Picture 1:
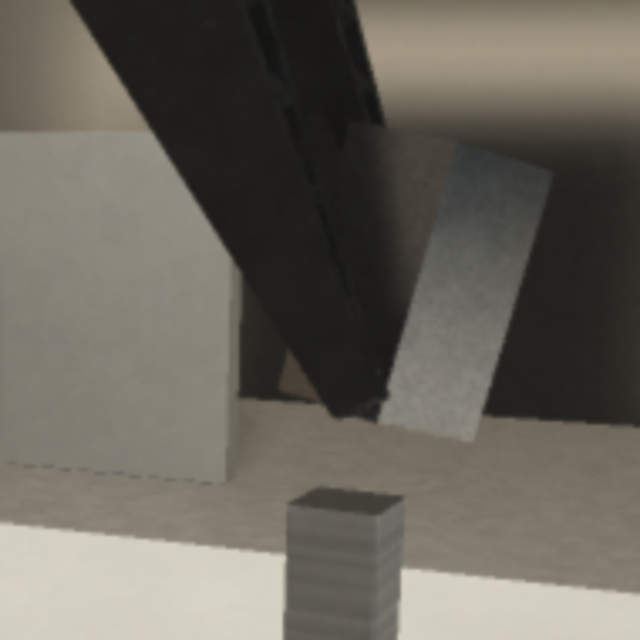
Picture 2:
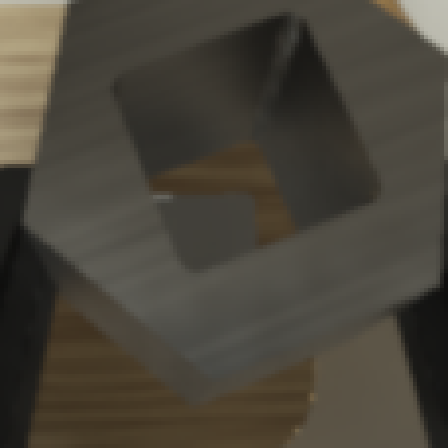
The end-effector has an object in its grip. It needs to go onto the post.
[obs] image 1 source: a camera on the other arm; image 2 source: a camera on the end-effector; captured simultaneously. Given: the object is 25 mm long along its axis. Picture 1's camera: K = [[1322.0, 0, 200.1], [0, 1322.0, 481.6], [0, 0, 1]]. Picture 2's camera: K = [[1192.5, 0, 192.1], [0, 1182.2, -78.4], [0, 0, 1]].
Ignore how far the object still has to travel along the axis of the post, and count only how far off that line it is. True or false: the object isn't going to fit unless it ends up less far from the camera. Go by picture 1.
False
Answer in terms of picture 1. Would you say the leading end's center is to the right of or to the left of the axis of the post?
Right
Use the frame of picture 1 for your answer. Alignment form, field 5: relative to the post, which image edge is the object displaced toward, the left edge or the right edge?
Right edge
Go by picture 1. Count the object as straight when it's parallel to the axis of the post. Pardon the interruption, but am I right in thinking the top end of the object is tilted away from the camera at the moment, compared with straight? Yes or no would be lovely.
Yes
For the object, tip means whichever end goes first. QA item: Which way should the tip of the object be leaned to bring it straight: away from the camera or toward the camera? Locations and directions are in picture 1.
The tip should be leaned 2° away from the camera.
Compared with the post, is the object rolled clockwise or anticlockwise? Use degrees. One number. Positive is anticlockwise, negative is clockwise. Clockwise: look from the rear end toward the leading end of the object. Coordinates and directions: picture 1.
19
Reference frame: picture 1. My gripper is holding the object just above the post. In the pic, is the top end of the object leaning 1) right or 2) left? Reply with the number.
1
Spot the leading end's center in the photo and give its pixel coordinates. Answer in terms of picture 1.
(372, 409)
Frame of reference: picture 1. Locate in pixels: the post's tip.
(347, 500)
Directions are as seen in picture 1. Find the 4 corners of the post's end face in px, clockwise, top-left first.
(285, 504), (318, 486), (407, 496), (378, 515)
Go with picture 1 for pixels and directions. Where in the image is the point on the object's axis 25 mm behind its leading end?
(445, 152)
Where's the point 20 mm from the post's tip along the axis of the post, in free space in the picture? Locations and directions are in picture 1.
(355, 297)
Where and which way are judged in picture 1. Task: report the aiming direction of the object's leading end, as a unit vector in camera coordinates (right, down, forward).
[-0.25, 0.95, 0.20]
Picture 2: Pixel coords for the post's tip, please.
(193, 261)
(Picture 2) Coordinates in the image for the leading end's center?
(216, 233)
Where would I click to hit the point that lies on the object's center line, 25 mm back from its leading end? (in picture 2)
(244, 137)
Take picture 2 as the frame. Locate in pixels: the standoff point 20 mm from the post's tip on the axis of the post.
(244, 280)
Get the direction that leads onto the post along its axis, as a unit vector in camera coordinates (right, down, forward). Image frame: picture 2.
[-0.14, 0.22, 0.96]
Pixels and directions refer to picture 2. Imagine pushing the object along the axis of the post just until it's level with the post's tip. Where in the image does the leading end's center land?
(195, 229)
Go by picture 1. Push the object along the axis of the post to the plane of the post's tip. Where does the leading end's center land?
(368, 503)
